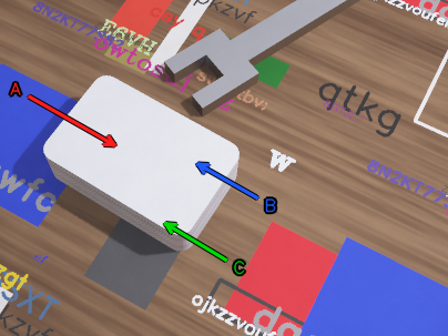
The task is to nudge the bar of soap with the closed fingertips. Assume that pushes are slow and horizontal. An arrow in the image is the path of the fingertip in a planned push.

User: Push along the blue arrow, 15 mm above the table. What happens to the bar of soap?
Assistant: It slides, and turns counterclockwise by about 10° (seen from above).
